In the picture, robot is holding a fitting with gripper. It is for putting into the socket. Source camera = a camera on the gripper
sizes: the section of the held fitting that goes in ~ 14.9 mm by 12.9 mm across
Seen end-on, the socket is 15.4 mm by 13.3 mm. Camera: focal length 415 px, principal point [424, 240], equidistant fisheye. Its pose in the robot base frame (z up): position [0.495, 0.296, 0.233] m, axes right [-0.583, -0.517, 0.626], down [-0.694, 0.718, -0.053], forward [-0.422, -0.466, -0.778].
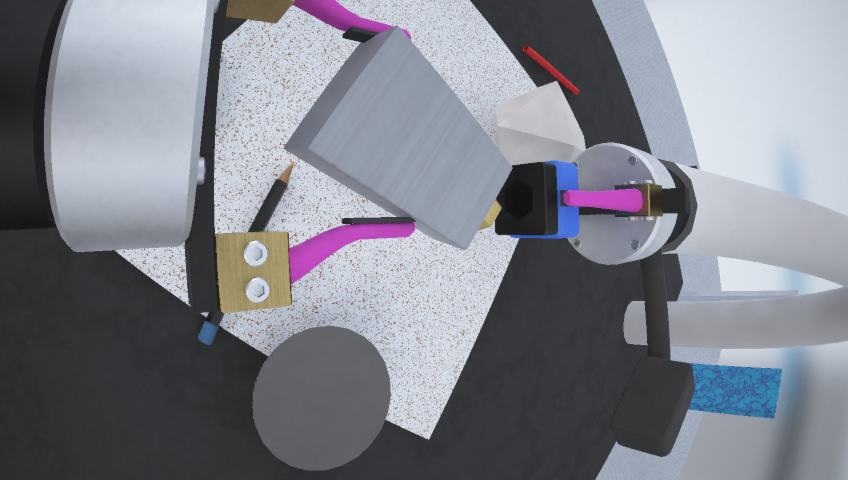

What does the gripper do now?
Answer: Tilt the fitting's back end 31 degrees down in the image, pivoting on its tip. Roll it 12 degrees counterclockwise, as seen from its back end. Shift the fitting 5.5 mm up in the image and 0.9 mm toward the camera. Then slide it straight in.
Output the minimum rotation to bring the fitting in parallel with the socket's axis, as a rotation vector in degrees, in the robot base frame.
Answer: [-2, 1, 31]
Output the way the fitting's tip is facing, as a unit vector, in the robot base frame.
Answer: [-0.96, -0.26, -0.05]
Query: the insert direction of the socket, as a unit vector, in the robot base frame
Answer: [-0.69, -0.73, -0.02]
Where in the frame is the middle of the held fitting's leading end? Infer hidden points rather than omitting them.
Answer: [484, 214]
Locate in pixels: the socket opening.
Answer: [518, 199]
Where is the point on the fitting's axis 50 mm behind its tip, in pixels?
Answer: [379, 122]
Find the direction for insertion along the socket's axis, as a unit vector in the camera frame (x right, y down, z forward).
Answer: [0.77, -0.05, 0.64]
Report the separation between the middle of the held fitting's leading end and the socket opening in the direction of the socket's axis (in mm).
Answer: 18.2 mm
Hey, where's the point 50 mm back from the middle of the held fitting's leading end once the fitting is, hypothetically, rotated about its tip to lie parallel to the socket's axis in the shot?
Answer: [357, 215]
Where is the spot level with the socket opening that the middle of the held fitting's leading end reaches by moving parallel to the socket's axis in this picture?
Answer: [516, 214]
